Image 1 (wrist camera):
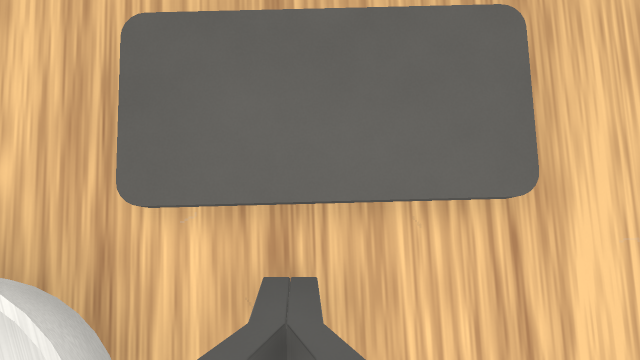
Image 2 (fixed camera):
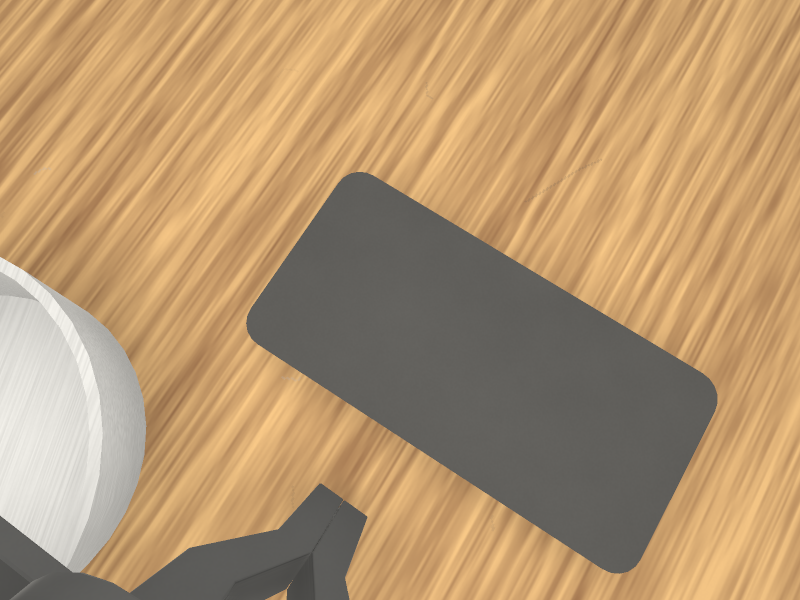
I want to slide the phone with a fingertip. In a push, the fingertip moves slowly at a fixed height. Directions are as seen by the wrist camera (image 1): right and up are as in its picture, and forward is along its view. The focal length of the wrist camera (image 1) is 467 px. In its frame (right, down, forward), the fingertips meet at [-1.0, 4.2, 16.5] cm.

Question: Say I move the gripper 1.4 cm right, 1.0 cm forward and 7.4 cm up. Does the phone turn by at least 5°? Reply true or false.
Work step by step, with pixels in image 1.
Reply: The push goes from [290, 298] to [329, 94].
In image 1, it goes mostly up.
The center of mass is at [325, 105].
The push's line passes through the center of mass.
Pushing up, through the center of mass, slides it with almost no turn.
Answer: false

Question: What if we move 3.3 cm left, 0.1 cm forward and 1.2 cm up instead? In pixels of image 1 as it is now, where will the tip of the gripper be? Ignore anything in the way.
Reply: [196, 265]

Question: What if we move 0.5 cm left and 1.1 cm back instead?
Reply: [274, 307]

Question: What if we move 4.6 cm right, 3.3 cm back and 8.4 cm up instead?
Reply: [445, 29]
